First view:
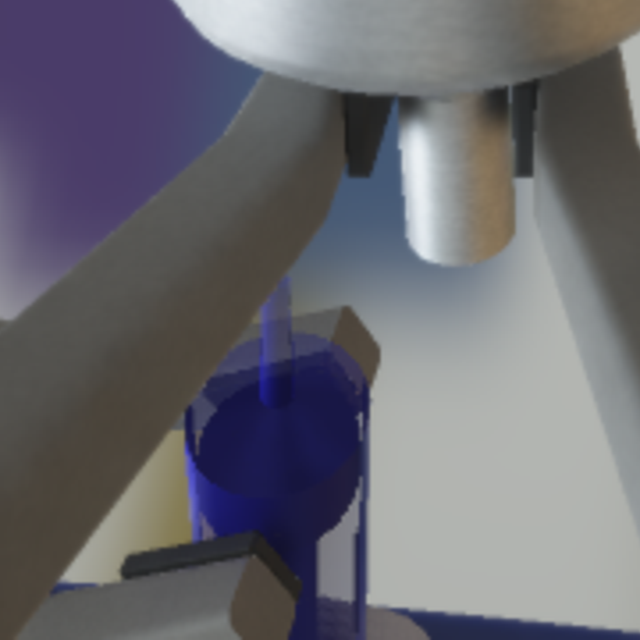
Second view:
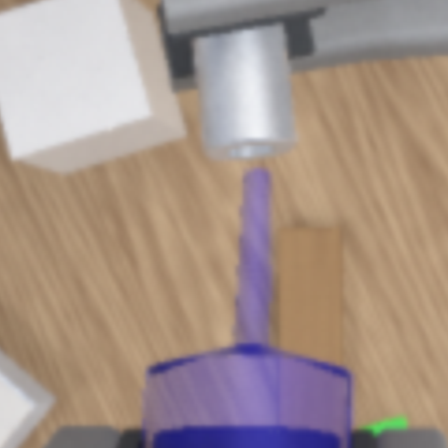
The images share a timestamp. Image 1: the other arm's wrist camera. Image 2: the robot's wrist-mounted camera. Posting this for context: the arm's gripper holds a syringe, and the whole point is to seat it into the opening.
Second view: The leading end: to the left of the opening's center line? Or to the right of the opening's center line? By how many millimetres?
right, 0.5 mm
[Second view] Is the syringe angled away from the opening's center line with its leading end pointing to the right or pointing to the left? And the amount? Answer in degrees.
right, 8°
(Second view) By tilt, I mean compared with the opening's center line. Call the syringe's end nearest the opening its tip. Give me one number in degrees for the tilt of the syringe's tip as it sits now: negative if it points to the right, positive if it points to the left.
-8°
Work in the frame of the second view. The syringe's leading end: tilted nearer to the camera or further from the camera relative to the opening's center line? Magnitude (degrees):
further, 7°
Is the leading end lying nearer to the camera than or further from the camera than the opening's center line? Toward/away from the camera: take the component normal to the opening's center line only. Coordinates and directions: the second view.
nearer
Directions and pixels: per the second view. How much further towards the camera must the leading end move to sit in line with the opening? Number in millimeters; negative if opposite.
-22.3
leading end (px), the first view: [274, 279]
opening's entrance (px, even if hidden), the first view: [462, 230]
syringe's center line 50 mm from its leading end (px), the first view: [282, 541]
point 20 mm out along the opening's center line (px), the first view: [470, 369]
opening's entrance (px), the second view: [251, 151]
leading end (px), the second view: [257, 172]
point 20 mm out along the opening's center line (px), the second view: [267, 301]
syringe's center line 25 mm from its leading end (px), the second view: [249, 390]
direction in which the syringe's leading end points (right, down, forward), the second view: [0.00, -0.95, 0.31]
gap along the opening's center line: 7.3 mm
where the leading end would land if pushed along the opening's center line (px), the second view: [251, 111]
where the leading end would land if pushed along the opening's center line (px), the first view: [268, 227]
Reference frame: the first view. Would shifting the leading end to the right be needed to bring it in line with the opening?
yes
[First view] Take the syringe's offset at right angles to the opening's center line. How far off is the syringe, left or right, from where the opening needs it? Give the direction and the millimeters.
21.5 mm left
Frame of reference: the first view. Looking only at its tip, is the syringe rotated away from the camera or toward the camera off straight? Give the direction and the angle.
Toward the camera, 10°
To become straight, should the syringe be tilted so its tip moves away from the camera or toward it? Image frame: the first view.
It should be tilted so its tip moves away from the camera.
